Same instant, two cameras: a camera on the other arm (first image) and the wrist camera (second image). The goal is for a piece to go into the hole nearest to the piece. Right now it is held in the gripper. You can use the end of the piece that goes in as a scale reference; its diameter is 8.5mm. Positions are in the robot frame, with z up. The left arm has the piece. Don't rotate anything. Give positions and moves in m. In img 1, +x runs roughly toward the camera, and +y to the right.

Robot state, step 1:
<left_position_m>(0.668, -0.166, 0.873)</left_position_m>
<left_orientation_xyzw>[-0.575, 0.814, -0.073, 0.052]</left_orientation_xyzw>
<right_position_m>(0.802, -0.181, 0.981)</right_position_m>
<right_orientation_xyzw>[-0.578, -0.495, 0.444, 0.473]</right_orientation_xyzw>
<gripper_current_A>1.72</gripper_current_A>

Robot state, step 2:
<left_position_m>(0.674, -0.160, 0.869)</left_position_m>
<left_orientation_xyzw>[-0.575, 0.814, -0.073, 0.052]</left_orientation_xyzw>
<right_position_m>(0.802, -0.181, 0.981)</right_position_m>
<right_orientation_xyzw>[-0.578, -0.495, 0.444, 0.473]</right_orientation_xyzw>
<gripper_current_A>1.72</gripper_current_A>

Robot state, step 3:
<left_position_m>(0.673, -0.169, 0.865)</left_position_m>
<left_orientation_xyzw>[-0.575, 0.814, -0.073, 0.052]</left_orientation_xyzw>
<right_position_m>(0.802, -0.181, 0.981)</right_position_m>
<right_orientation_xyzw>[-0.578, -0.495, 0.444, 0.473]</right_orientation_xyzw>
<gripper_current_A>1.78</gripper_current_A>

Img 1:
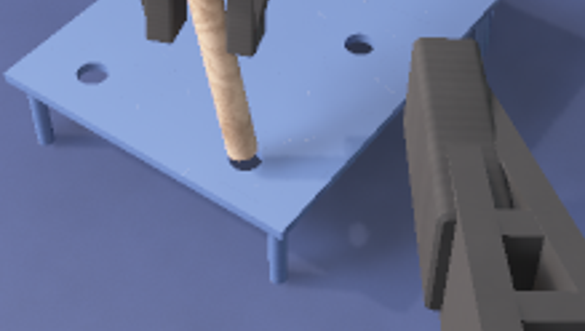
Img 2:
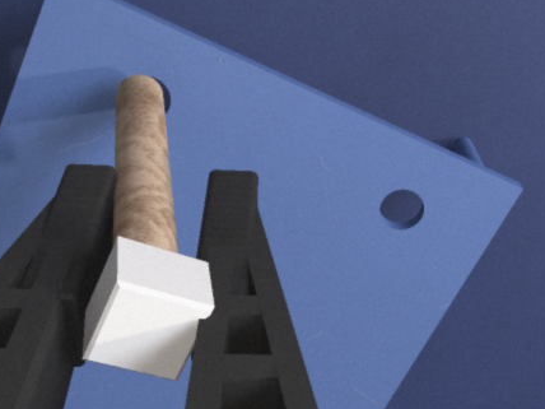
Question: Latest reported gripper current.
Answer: 1.78 A
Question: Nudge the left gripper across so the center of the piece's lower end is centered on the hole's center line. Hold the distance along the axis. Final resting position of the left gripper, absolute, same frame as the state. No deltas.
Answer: (0.670, -0.168, 0.865)
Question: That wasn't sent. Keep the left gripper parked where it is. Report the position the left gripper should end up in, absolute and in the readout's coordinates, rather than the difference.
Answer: (0.673, -0.169, 0.865)
